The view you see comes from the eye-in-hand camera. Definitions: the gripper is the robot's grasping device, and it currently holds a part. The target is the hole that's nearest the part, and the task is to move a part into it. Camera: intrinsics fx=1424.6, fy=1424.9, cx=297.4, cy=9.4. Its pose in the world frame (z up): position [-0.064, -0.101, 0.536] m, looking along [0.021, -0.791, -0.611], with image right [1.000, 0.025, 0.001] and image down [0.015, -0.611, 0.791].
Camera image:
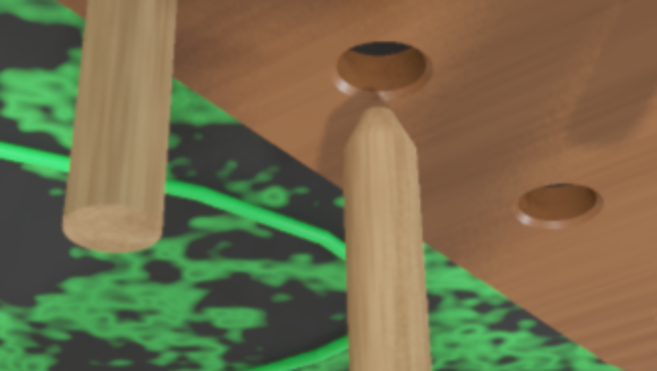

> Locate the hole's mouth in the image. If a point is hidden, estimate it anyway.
(381, 71)
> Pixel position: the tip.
(377, 116)
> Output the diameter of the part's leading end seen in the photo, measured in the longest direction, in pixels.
32 px
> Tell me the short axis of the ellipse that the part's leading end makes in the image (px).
18 px
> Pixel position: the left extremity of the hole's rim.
(336, 73)
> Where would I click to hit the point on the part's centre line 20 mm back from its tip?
(387, 315)
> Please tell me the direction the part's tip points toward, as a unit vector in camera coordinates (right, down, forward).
[-0.01, -0.79, 0.62]
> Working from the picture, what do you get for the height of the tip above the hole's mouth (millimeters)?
6 mm
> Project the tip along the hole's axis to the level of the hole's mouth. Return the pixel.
(375, 65)
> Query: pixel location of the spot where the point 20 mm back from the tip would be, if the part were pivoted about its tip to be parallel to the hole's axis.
(385, 315)
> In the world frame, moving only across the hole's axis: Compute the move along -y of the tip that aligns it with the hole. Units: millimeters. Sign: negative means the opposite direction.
1
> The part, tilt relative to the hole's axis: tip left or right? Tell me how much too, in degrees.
0°
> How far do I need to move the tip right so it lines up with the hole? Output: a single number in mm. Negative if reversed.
1
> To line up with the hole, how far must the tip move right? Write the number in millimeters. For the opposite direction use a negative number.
1
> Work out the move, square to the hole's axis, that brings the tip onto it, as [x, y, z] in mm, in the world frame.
[0.6, -1.0, 0.0]
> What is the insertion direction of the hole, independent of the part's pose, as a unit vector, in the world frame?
[0.00, 0.00, -1.00]
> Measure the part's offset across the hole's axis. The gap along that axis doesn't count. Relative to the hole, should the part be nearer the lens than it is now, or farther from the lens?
Farther
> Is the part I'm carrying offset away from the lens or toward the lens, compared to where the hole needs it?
It's offset toward the lens.
